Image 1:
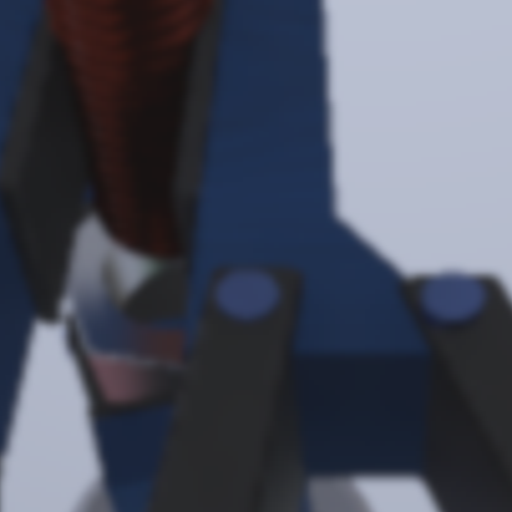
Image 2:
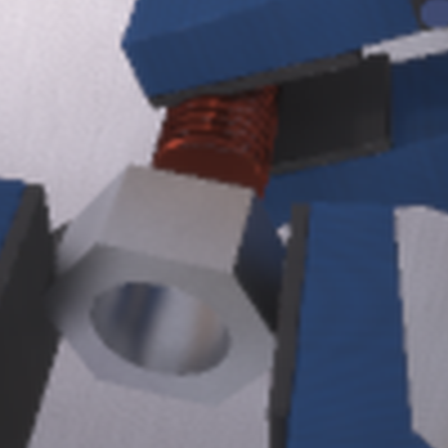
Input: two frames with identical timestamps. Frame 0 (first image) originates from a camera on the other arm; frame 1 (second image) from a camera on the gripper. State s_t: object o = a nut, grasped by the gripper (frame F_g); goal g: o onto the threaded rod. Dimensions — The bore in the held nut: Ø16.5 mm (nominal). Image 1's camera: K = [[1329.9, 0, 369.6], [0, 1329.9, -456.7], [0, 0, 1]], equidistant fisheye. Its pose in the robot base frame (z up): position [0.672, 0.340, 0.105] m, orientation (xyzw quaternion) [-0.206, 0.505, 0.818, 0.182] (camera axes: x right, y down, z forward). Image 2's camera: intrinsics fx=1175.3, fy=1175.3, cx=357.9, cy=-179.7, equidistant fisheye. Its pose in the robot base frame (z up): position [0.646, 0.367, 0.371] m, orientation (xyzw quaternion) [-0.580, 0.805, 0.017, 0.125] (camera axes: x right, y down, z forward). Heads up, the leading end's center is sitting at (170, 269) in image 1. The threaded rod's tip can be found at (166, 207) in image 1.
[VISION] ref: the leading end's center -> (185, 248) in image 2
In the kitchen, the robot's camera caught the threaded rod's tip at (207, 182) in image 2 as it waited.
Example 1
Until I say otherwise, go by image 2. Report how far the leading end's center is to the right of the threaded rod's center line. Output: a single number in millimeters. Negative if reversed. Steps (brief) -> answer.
Leading end at (185, 248), threaded rod at (207, 182)
Gap along the axis ≈ 13.7 mm
Pushed straight on, it lands at (201, 177)
Its miss has a component of 6.9 px left
Scale that way ≈ 7.6 px/mm
Offset = 6.9 / 7.6 = 0.9 mm
=> -0.9
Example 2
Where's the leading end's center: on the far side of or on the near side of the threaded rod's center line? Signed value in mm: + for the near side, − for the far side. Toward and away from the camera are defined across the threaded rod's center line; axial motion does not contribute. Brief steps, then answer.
Image 2: leading end at (185, 248), threaded rod at (207, 182)
Image 1: leading end at (170, 269), threaded rod at (166, 207)
Let g be the gap along the axis, d the offset away from image 2's camera, and s the offset to the right in image 2
s ≈ -0.9 mm
In image 2 it looks 8.6 mm out along the axis: 0.67 g + 0.75 d = 8.6
In image 1 it looks -0.8 mm across the axis (right is positive): 0.96 d + 0.27 s = -0.8
Solving: g = 13.5 mm, d = -0.6 mm
=> +0.6
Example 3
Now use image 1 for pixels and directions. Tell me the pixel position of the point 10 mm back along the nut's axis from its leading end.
(181, 307)
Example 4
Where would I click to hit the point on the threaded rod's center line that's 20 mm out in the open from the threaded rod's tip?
(184, 300)
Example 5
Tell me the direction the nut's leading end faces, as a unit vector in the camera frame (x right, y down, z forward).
[-0.01, -0.87, -0.50]
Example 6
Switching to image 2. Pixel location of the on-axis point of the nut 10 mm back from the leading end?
(166, 308)
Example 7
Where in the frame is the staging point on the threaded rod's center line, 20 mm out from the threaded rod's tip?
(184, 289)
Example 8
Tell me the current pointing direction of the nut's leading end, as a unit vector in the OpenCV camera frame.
[0.11, -0.42, 0.90]
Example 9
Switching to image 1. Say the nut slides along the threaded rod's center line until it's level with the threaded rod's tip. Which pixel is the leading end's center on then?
(157, 203)
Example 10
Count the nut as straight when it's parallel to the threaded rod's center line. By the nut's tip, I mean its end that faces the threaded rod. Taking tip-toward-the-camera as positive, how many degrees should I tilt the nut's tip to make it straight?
-4 degrees
